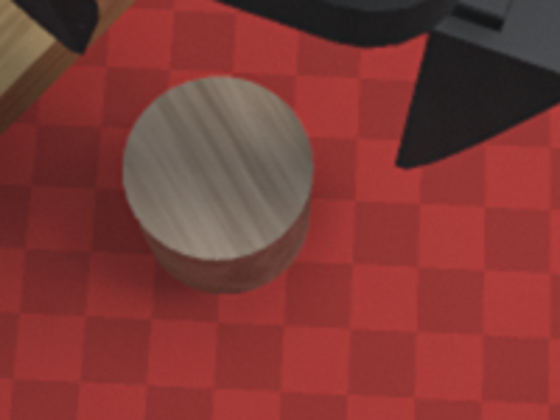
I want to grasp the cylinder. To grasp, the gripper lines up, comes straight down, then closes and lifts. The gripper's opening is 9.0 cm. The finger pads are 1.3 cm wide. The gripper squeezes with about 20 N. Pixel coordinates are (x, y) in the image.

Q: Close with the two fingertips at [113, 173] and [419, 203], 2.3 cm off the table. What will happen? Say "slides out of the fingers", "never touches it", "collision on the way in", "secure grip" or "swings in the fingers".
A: secure grip
